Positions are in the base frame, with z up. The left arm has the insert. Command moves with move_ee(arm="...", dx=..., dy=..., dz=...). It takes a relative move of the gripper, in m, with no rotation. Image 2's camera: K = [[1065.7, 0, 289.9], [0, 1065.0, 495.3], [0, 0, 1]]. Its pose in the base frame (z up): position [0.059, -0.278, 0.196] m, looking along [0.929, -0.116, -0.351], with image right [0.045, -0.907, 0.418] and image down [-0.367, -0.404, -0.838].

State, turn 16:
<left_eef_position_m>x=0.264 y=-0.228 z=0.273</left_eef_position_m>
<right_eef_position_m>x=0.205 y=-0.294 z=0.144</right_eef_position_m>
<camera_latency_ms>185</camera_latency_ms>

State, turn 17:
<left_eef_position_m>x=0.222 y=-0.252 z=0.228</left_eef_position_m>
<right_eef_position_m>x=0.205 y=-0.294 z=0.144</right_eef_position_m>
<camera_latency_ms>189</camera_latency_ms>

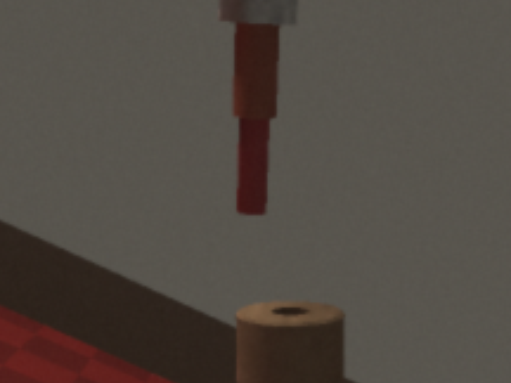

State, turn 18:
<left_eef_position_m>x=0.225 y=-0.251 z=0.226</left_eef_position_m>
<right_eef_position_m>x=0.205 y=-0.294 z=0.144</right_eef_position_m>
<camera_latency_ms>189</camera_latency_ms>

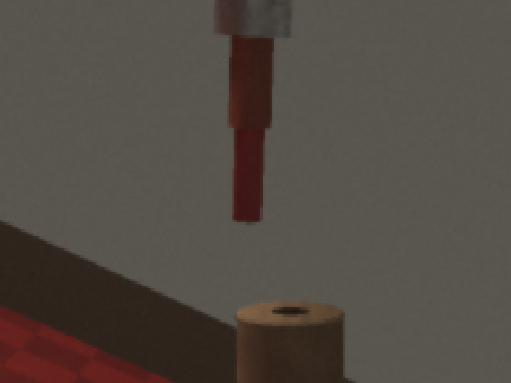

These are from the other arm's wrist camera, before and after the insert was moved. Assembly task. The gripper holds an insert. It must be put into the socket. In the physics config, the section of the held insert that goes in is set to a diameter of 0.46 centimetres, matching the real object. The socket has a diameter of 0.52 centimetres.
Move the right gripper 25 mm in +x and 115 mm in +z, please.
move_ee(arm="right", dx=0.025, dy=0.000, dz=0.115)
